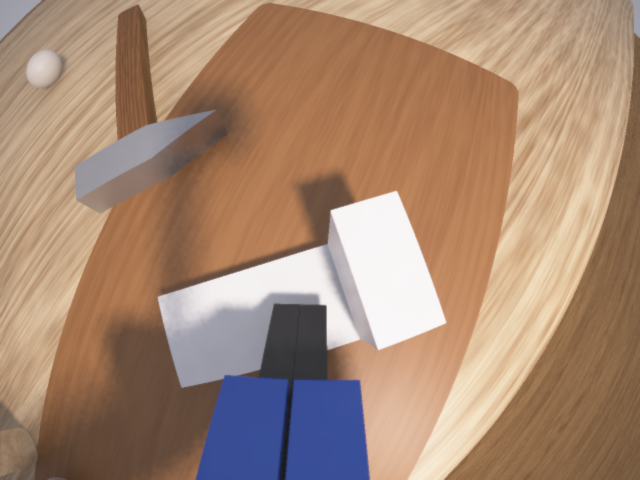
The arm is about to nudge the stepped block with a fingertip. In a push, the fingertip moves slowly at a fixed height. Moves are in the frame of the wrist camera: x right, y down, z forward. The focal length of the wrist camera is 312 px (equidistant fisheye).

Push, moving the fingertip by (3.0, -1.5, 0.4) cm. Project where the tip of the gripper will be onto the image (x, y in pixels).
(360, 279)

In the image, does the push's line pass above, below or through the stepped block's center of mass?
Through it

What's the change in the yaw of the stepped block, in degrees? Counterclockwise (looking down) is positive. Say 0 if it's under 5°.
0

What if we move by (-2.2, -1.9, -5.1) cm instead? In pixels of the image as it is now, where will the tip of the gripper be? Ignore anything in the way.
(225, 287)

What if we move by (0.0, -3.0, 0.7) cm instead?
(301, 248)
